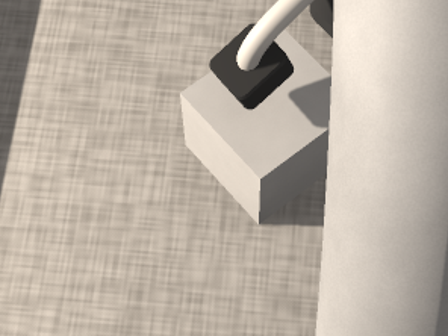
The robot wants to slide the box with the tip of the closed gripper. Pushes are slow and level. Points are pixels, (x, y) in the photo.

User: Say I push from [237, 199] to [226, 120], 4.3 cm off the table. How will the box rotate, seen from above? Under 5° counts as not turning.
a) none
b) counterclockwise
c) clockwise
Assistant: c
